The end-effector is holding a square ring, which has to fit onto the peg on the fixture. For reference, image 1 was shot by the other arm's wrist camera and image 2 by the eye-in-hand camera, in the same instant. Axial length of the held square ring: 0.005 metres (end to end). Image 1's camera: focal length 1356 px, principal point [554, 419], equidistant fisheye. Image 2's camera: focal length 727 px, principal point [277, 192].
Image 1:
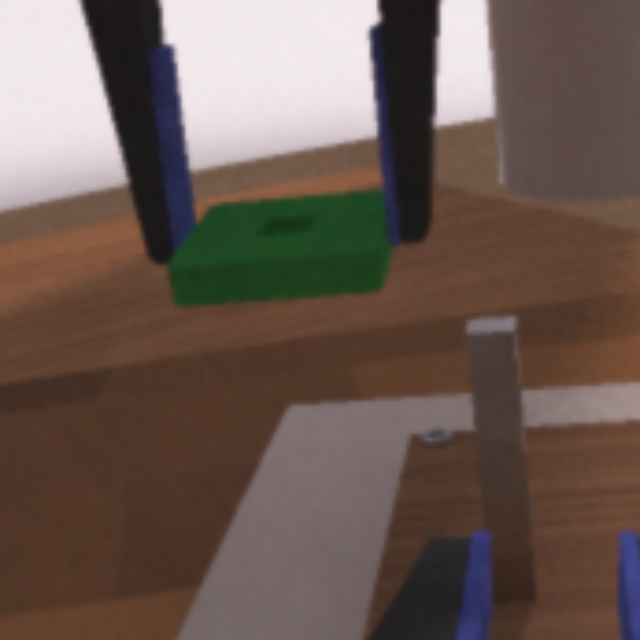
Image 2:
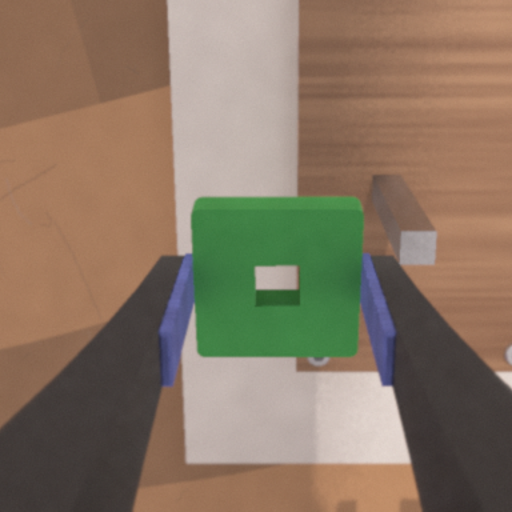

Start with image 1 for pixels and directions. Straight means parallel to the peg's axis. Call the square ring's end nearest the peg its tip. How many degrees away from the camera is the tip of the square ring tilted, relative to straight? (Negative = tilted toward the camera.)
5°

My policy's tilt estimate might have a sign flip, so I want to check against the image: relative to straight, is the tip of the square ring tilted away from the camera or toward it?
The tip is tilted away from the camera.

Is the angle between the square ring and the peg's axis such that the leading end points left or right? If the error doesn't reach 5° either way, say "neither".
neither

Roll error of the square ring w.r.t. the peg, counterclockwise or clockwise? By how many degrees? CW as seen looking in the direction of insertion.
0°

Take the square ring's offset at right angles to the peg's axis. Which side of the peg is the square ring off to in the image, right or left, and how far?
Left, 24.9 mm

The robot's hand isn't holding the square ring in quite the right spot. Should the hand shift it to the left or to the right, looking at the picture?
It should shift it to the right.

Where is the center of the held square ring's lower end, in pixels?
[293, 264]

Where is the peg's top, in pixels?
[491, 325]

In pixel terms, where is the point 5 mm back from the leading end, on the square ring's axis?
[288, 228]

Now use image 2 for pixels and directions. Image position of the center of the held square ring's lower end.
[277, 270]

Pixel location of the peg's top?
[418, 248]

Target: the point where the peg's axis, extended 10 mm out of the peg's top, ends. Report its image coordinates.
[429, 269]

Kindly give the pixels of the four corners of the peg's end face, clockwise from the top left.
[401, 231], [436, 231], [434, 264], [399, 264]

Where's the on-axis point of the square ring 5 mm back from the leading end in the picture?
[277, 285]

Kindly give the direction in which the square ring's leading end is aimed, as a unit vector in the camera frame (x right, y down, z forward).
[0.00, -0.37, 0.93]

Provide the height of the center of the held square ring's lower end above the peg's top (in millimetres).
10.2 mm

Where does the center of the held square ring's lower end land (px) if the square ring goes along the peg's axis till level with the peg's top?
[277, 248]

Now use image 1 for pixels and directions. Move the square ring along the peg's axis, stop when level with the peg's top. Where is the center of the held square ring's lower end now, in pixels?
[302, 338]

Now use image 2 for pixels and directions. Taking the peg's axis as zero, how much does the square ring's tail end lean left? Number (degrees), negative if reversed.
+1
